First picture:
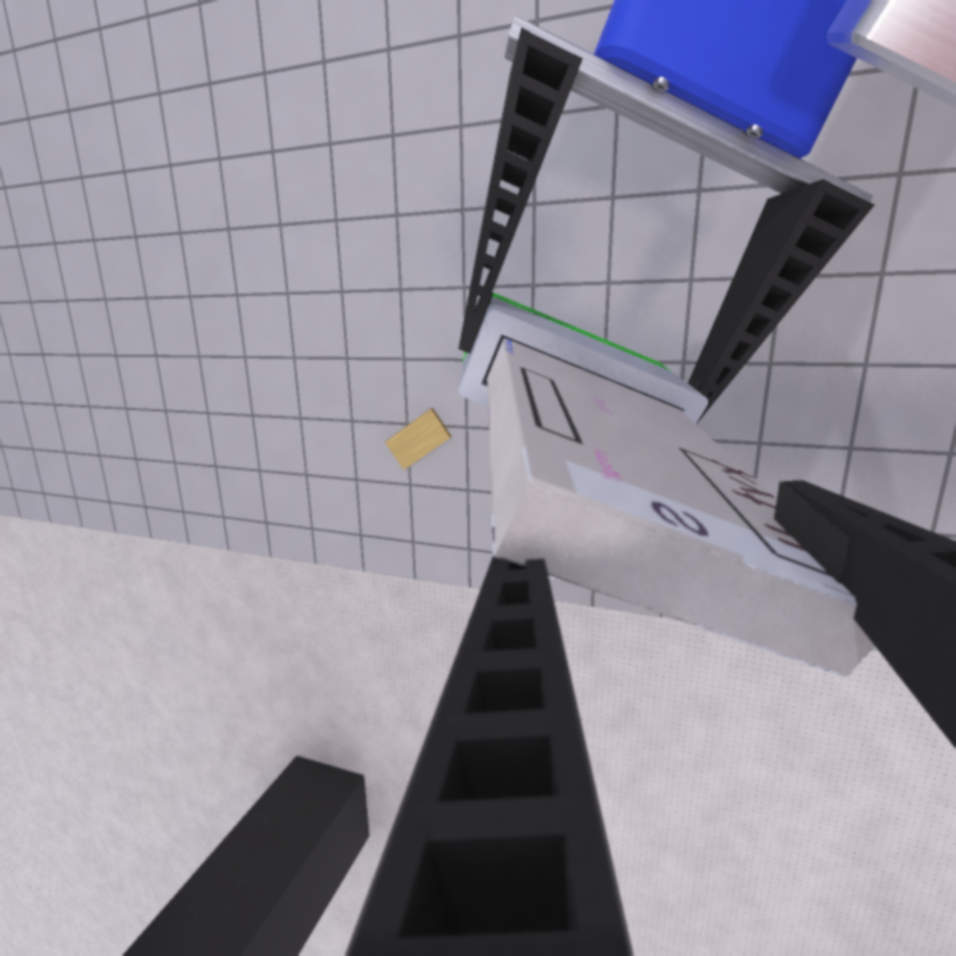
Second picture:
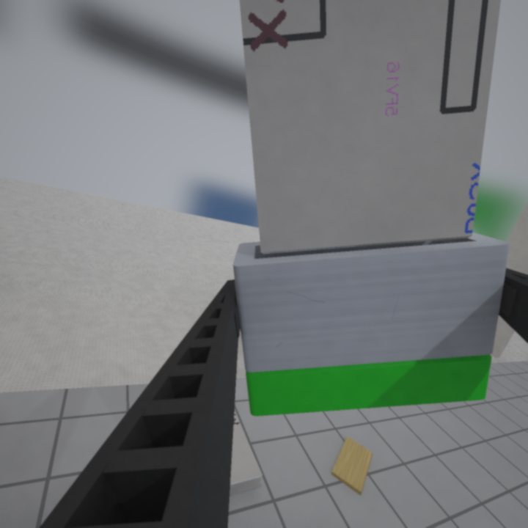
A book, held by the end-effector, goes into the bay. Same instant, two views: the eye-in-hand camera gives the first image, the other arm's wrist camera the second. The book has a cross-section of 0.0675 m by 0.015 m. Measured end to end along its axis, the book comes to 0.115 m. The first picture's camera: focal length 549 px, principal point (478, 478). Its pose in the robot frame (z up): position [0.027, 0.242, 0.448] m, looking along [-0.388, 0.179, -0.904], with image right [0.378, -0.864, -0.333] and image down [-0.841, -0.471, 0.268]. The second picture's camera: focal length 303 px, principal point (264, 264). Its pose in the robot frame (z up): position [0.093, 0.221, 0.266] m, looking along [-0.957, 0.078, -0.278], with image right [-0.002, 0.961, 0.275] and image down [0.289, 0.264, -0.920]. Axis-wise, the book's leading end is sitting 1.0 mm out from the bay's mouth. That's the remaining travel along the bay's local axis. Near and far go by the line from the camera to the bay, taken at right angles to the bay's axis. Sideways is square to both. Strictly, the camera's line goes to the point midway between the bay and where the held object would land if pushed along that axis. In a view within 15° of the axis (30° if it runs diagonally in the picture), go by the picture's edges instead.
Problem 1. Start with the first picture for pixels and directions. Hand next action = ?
It's lined up and straight, so guide it straight in.
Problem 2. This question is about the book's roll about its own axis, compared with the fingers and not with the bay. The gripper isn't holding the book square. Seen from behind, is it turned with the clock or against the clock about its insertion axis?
It's turned with the clock.
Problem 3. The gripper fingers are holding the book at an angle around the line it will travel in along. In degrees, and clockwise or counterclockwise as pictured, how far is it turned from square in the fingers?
26.8 degrees, clockwise
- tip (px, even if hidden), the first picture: (584, 393)
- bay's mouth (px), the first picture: (583, 396)
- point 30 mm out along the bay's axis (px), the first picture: (600, 424)
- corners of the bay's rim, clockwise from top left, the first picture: (501, 334), (685, 409), (659, 454), (480, 384)
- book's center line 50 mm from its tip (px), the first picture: (615, 444)
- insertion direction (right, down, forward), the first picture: [0.01, -0.42, 0.91]
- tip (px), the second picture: (358, 241)
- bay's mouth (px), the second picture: (356, 243)
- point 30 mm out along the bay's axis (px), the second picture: (356, 152)
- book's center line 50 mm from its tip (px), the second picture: (360, 77)
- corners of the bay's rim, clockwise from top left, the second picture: (255, 245), (443, 230), (476, 241), (254, 259)
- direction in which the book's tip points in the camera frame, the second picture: [0.08, 0.95, 0.29]
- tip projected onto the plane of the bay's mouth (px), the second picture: (358, 244)
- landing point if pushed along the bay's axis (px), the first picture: (583, 393)
